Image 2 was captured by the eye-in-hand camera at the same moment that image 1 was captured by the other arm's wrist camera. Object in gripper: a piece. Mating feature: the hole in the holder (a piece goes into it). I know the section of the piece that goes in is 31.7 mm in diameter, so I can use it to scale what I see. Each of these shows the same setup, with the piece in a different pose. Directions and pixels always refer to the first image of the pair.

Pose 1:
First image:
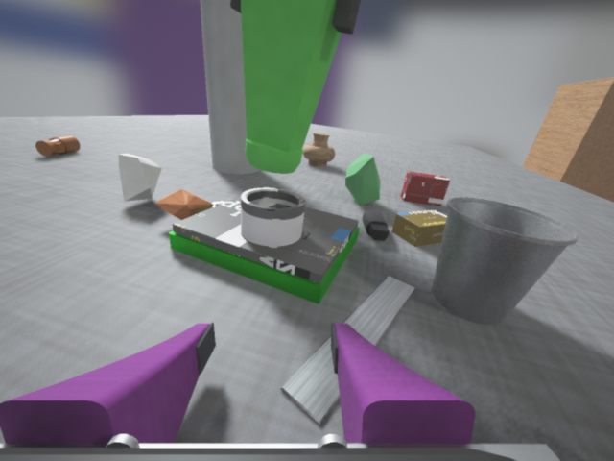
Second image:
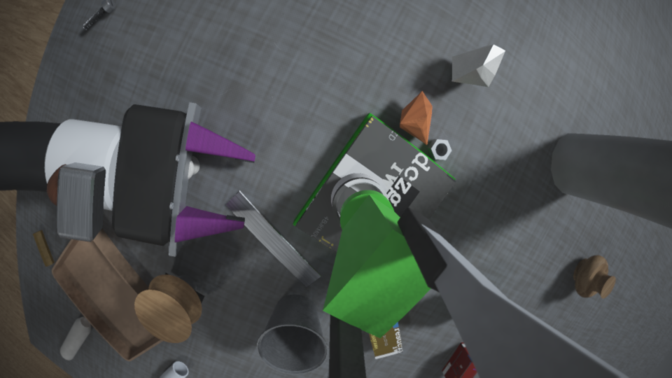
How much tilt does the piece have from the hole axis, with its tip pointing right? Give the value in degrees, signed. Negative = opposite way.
-4.9
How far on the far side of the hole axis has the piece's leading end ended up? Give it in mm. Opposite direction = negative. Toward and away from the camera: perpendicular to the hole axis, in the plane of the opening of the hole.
-0.2
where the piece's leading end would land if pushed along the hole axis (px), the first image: x=270, y=197
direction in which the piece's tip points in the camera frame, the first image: [-0.20, 0.87, 0.46]

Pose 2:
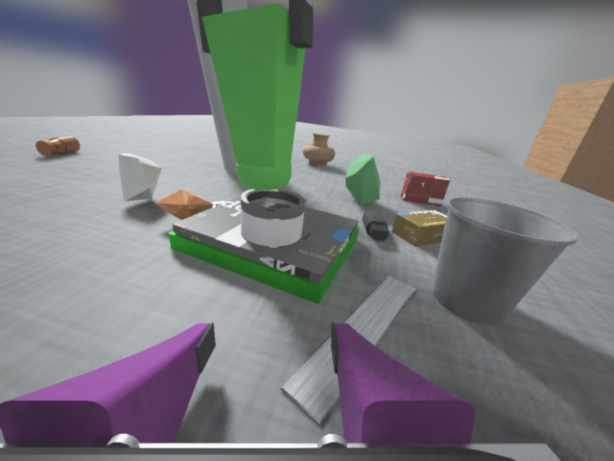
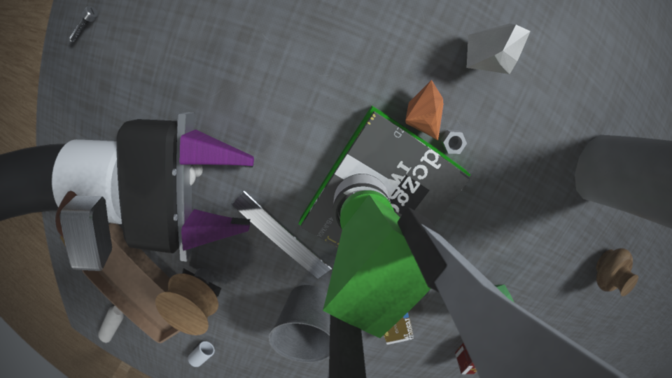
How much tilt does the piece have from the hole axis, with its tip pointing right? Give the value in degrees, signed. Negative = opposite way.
5.7
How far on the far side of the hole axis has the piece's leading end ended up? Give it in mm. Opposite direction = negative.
1.5
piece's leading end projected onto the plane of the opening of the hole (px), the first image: x=264, y=196
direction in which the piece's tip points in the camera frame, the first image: [-0.01, 0.92, 0.40]

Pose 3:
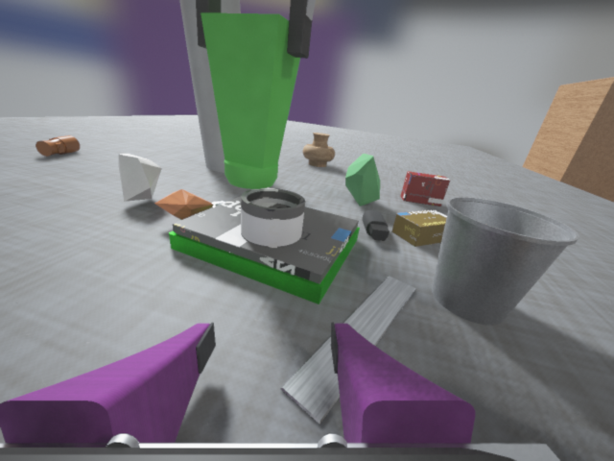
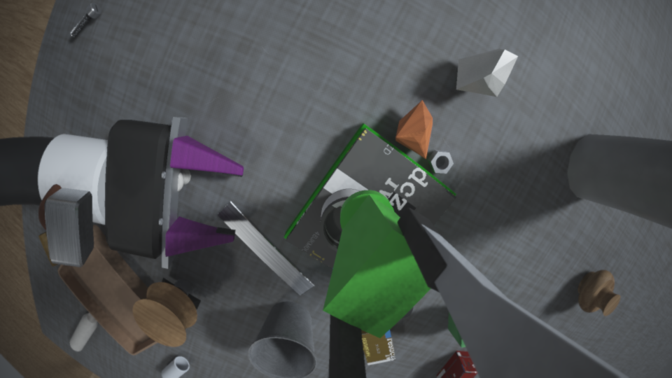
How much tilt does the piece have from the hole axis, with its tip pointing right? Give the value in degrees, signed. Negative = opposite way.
0.0
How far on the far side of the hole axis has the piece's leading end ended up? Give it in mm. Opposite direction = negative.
8.2
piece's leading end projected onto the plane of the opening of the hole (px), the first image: x=251, y=191
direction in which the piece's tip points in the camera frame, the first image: [-0.11, 0.90, 0.43]

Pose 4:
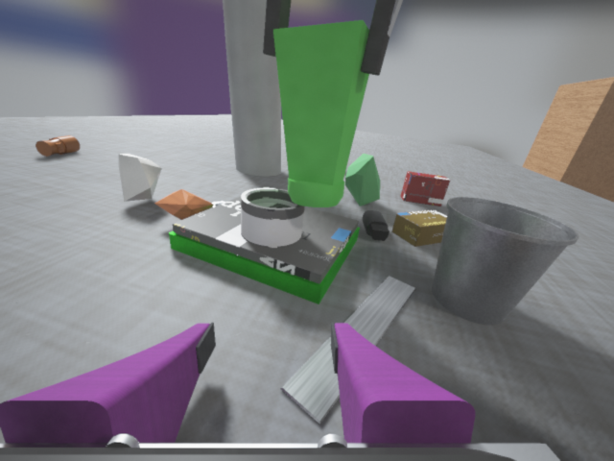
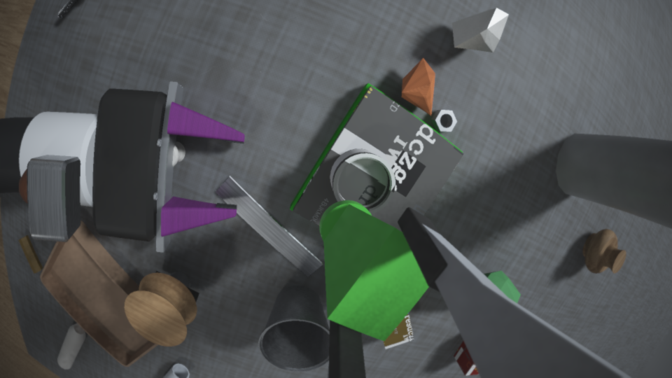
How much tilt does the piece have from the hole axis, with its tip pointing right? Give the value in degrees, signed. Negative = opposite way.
3.1
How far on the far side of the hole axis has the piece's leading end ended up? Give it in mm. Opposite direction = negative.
-9.6
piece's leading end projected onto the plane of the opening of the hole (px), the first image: x=314, y=207
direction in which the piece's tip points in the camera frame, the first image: [-0.06, 0.93, 0.35]
